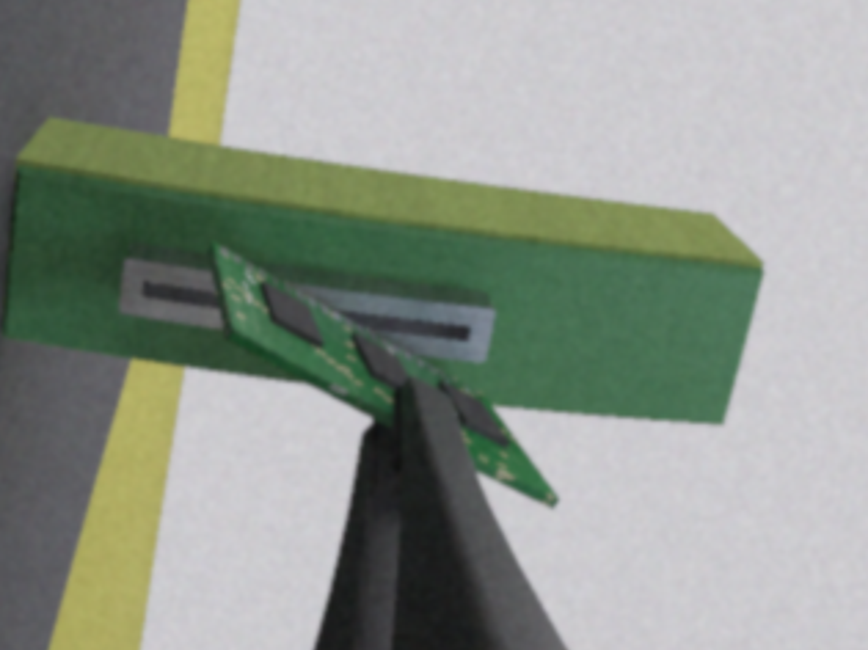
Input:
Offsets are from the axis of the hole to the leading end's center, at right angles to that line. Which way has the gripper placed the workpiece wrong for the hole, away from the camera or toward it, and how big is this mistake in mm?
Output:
Away from the camera, 1.5 mm.
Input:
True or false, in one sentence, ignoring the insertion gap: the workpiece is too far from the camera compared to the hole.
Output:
True, it is too far from the camera.
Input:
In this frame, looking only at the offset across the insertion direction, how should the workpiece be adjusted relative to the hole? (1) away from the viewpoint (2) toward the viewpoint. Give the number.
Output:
2
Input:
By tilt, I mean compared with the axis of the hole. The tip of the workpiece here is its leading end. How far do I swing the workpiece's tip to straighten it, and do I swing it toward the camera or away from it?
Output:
3°, toward the camera
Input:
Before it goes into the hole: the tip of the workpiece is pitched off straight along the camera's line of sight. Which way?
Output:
Away from the lens
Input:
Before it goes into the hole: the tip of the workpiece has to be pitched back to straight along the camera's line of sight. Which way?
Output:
Toward the lens
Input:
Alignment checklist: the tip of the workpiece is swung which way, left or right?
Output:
left
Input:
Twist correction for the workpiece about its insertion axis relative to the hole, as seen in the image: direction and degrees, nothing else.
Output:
counterclockwise 24°
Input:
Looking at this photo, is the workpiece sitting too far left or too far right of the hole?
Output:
It's sitting too far right.
